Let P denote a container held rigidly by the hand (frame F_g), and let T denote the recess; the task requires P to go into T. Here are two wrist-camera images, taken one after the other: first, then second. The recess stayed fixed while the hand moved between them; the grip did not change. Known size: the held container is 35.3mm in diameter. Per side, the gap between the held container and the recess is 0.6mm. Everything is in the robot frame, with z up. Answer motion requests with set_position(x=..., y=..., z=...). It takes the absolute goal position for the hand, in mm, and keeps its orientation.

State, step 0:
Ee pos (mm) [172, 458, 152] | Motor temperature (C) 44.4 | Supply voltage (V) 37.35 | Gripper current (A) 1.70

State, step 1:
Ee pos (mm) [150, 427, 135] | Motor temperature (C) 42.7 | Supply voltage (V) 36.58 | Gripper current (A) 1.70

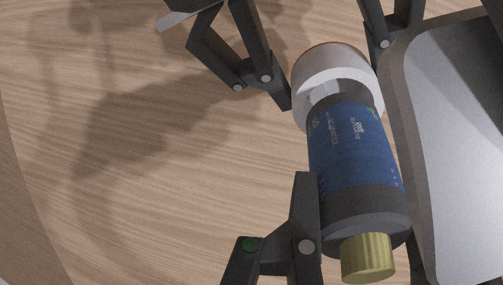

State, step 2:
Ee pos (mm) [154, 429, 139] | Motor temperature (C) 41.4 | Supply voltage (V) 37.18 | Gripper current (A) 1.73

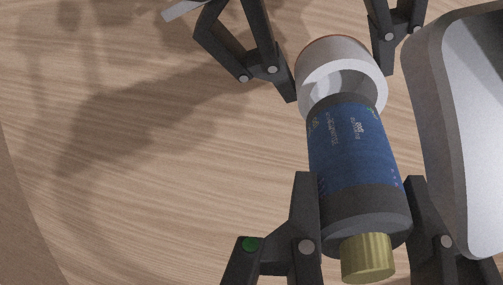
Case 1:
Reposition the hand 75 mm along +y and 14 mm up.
set_position(x=154, y=504, z=153)
